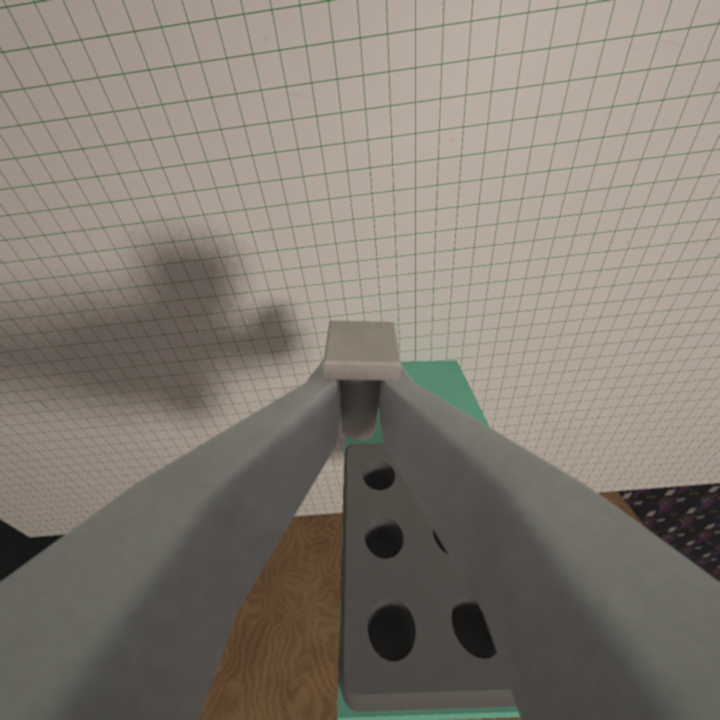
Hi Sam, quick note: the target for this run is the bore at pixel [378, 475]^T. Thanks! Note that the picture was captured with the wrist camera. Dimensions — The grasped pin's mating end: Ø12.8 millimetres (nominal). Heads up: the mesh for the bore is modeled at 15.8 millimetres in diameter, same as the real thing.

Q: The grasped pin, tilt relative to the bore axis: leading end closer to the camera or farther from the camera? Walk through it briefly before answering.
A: If it were straight, the grasped pin would be seen about 42° from end-on
It's seen about 37° from end-on
Its tail end leans 42 - 37 = 5° closer to the camera, so its leading end points farther from the camera
=> farther
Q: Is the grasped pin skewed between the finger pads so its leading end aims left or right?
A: left
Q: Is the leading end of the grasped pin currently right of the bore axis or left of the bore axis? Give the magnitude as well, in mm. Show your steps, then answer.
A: Leading end at [358, 428], bore at [378, 475]
Gap along the axis ≈ 43.8 mm
Pushed straight in, it lands at [358, 494]
Its miss has a component of 19.6 px left
Scale that way ≈ 2.15 px/mm
Offset = 19.6 / 2.15 = 9.1 mm
=> left, 9.1 mm
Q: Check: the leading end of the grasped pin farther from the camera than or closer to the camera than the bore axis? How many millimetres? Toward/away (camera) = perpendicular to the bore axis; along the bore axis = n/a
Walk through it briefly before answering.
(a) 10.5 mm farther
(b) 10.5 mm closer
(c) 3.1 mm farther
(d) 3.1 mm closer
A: Leading end at [358, 428], bore at [378, 475]
Gap along the axis ≈ 43.8 mm
Pushed straight in, it lands at [358, 494]
Its miss has a component of 20.8 px closer to the camera
Scale that way ≈ 1.98 px/mm
Offset = 20.8 / 1.98 = 10.5 mm
=> b
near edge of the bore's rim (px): [378, 490]
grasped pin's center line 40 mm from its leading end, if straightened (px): [358, 334]
